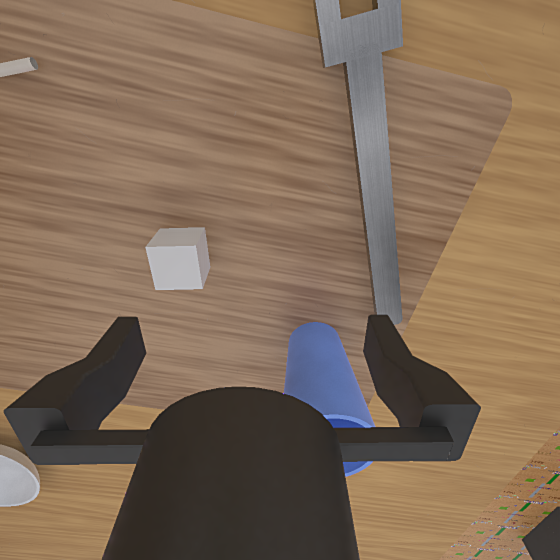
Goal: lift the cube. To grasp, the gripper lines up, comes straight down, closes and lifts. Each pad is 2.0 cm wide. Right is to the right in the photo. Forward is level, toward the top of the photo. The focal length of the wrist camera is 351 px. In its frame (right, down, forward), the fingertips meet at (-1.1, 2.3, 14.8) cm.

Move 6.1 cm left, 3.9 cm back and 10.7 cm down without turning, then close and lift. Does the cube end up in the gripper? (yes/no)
yes
